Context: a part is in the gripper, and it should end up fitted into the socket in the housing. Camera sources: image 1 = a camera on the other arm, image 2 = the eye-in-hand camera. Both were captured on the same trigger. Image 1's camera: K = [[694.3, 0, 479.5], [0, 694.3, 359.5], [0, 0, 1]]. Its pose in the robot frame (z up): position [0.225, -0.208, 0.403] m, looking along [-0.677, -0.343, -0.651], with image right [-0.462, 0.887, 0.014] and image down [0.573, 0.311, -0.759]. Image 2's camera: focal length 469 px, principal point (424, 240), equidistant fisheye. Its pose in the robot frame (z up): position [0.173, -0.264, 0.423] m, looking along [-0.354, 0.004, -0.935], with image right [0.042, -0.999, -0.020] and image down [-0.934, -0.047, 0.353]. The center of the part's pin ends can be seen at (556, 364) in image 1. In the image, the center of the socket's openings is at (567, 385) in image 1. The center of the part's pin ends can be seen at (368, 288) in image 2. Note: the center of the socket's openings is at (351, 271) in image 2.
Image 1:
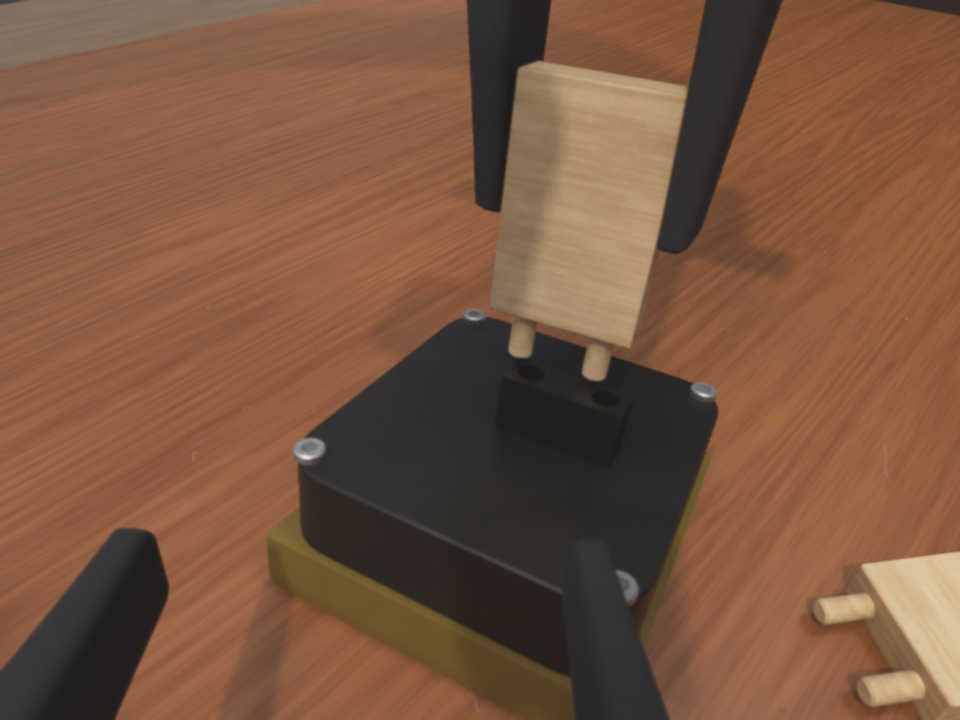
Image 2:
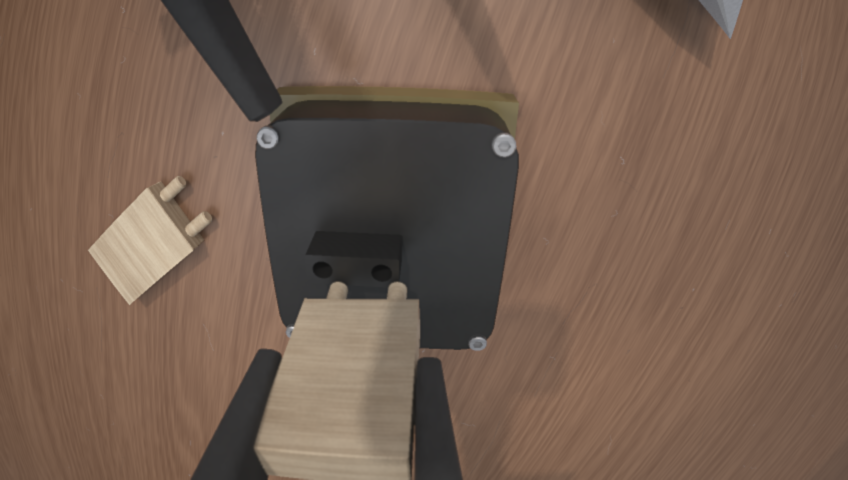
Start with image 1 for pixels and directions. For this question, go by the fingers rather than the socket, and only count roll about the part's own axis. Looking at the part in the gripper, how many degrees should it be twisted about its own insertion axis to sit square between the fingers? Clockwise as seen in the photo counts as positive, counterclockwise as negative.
4°
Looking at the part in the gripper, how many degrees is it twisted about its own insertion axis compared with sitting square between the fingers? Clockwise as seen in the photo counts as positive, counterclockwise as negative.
-4°
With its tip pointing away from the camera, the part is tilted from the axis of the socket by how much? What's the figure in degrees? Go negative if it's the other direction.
0
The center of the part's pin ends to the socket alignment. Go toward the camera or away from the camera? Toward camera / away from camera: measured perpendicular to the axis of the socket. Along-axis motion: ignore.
Toward
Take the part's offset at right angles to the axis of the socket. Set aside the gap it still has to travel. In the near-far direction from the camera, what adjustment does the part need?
Move it nearer the camera.
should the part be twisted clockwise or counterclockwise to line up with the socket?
clockwise
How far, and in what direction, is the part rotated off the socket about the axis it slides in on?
4 degrees counterclockwise
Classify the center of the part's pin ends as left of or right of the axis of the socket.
Left
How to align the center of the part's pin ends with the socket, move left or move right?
Right
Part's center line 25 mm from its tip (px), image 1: (574, 265)
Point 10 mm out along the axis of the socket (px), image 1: (575, 347)
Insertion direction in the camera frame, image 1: [-0.10, 0.85, 0.52]
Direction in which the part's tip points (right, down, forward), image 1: [-0.10, 0.85, 0.52]
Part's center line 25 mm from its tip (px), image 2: (356, 345)
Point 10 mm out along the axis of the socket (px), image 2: (346, 292)
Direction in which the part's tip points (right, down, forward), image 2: [0.03, -0.51, 0.86]
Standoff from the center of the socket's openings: 1.1 mm
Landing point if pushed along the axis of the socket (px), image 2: (368, 286)
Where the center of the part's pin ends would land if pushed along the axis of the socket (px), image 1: (555, 368)
